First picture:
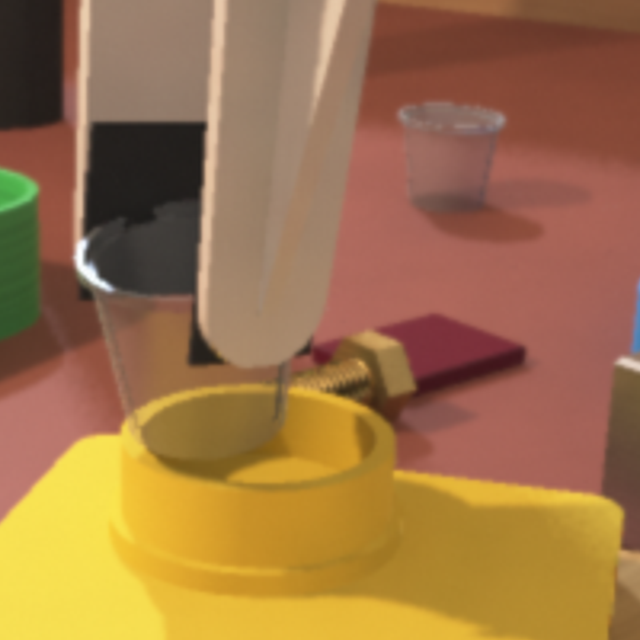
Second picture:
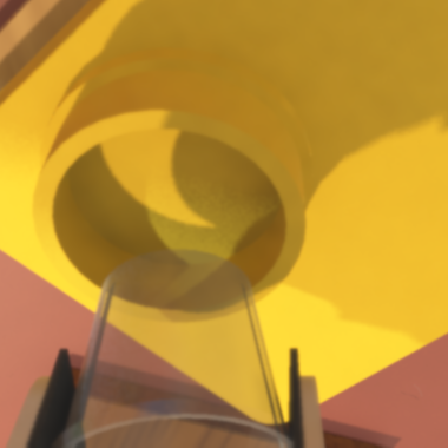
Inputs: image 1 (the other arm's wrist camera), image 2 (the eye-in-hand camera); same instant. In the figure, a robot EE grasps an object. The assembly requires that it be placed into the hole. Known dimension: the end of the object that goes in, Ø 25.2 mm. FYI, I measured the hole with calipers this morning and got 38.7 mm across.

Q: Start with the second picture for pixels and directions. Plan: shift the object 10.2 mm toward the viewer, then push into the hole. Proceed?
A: No. Tilt the object's back end 6° to the left and 8° toward the viewer, pivoting on its leading end. Then make that move, and push it straight in.

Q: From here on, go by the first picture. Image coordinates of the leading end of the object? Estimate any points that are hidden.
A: [207, 417]

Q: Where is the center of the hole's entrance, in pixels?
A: [259, 434]

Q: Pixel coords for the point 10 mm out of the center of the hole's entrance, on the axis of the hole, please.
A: [260, 377]

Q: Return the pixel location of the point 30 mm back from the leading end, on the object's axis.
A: [193, 247]

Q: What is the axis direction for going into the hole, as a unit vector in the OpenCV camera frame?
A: [-0.05, 0.94, 0.34]

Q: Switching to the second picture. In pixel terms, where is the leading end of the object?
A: [177, 297]

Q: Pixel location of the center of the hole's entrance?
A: [169, 227]

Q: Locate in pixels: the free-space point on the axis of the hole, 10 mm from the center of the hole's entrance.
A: [163, 269]

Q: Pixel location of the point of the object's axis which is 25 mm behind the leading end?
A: [177, 441]

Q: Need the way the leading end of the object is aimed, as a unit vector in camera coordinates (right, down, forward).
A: [-0.07, -0.69, 0.72]

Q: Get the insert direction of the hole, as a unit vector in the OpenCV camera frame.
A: [0.01, -0.57, 0.82]

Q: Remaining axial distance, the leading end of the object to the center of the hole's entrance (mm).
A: 5.6 mm

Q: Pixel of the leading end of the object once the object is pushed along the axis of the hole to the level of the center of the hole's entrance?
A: [180, 274]

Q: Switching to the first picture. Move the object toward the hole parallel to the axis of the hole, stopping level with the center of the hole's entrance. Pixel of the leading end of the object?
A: [207, 449]

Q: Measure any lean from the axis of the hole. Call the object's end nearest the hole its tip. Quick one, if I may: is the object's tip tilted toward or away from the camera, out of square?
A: Away
